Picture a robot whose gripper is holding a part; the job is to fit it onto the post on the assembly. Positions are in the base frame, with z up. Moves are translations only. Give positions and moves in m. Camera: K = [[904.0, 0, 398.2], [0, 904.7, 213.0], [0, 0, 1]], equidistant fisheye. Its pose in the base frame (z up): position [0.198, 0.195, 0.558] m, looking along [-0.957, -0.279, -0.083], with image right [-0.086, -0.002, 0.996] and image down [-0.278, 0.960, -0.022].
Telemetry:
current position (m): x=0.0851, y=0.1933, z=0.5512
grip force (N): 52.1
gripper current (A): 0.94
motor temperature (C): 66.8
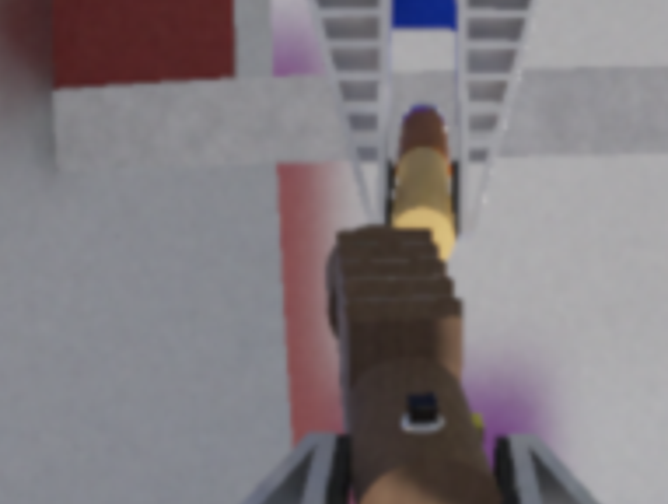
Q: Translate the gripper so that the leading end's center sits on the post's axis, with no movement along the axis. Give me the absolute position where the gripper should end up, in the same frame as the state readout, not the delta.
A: x=0.0836, y=0.1949, z=0.5596
